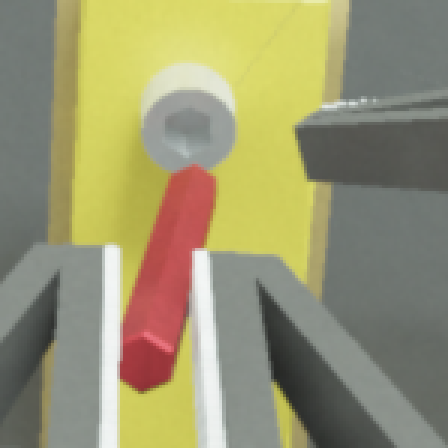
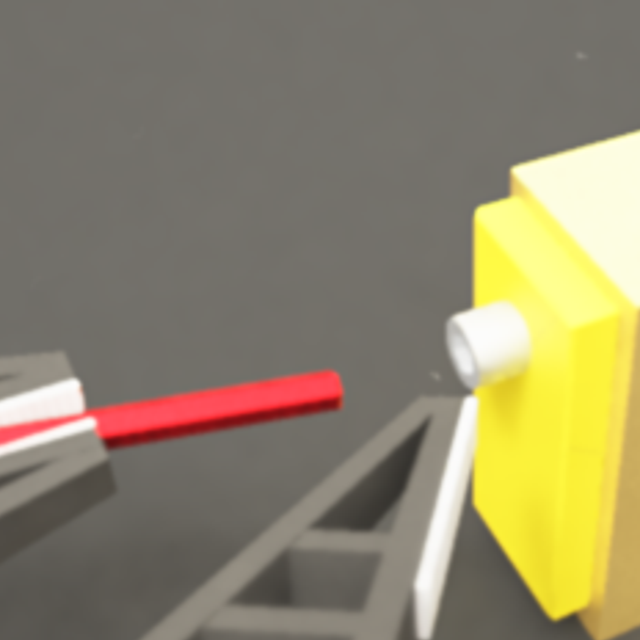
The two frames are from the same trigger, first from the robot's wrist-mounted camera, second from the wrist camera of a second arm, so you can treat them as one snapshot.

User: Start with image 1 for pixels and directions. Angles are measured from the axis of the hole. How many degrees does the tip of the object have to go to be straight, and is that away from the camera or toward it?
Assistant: 6°, toward the camera
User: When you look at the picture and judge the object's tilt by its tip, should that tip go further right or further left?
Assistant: The tip should go further left.
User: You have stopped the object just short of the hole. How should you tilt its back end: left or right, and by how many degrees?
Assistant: Right, 6°
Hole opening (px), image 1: (189, 131)
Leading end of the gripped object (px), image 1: (194, 188)
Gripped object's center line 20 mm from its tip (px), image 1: (166, 282)
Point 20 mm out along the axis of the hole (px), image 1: (197, 236)
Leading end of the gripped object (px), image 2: (337, 389)
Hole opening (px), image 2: (462, 353)
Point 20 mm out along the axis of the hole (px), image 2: (271, 418)
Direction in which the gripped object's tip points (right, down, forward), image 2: [0.92, -0.15, 0.37]
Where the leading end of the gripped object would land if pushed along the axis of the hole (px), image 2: (462, 347)
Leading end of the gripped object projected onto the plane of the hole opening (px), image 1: (188, 122)
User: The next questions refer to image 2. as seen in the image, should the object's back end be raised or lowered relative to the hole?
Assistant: it should be lowered.
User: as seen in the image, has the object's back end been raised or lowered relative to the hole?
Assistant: it's been raised.
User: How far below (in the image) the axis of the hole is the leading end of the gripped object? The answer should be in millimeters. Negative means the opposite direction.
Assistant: -1
